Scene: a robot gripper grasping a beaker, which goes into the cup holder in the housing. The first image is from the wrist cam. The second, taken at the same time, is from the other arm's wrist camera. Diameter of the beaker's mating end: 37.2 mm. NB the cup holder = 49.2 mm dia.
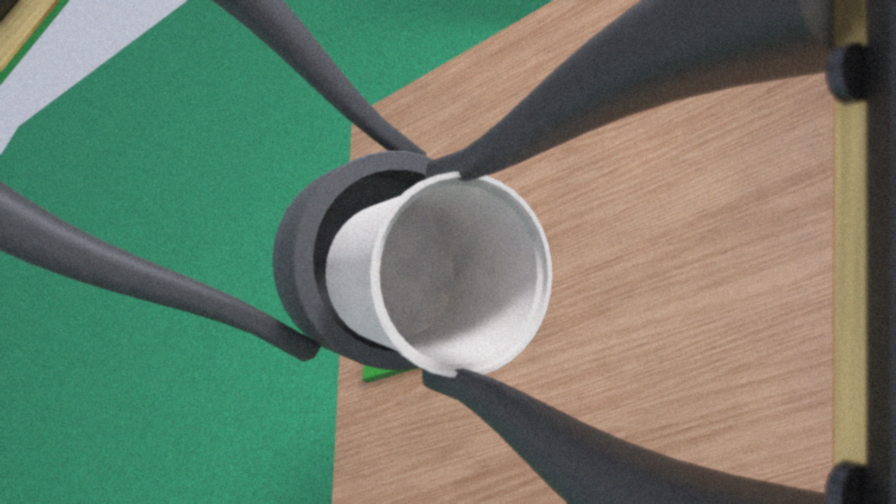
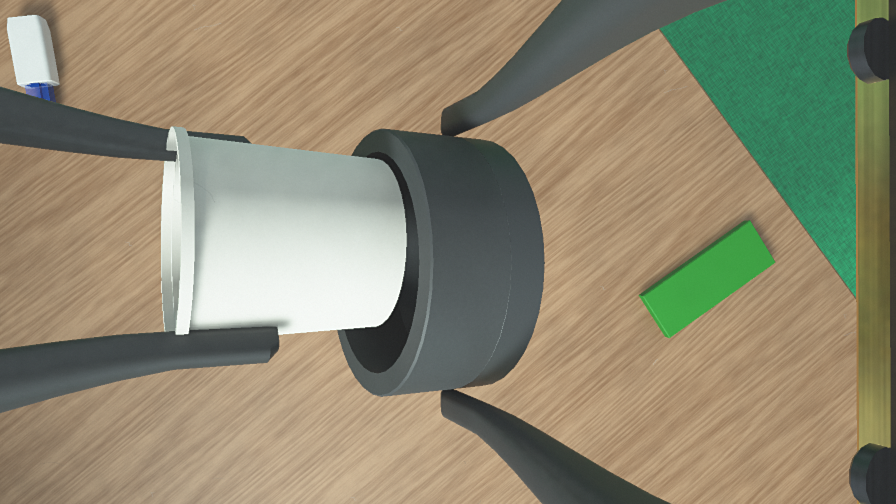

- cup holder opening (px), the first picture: (403, 260)
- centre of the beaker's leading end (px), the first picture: (393, 273)
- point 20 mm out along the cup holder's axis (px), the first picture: (435, 259)
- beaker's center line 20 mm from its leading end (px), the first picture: (425, 273)
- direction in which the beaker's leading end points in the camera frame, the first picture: [-0.45, 0.02, 0.90]
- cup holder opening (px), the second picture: (371, 262)
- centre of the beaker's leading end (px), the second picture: (371, 242)
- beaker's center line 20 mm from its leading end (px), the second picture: (281, 241)
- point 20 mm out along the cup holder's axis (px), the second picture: (281, 262)
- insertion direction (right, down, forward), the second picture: [0.88, 0.00, 0.48]
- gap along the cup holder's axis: 0.2 mm
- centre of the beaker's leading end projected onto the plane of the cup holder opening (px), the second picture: (372, 242)
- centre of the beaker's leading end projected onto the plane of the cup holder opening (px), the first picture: (393, 273)
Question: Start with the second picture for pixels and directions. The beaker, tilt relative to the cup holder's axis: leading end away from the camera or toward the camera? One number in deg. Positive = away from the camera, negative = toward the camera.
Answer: 0
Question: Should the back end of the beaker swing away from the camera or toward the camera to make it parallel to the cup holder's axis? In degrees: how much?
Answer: 0 degrees
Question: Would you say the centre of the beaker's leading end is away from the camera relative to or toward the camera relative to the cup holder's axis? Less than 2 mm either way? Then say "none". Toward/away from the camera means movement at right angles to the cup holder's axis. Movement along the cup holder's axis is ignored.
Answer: none
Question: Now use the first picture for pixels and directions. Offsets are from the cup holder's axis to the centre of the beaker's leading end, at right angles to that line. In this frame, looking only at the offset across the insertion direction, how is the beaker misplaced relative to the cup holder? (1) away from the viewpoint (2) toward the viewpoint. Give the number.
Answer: 2
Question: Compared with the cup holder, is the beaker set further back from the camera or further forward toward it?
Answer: Further forward
